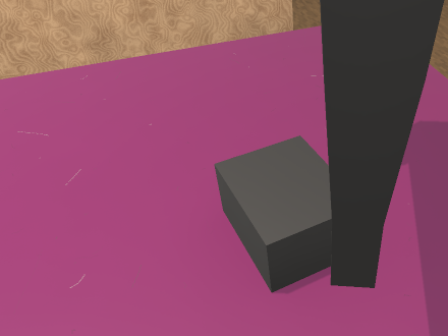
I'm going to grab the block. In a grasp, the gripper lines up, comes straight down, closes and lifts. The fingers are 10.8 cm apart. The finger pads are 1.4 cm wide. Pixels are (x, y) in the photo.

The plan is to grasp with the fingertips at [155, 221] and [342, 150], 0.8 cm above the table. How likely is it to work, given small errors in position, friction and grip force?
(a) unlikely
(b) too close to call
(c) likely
b
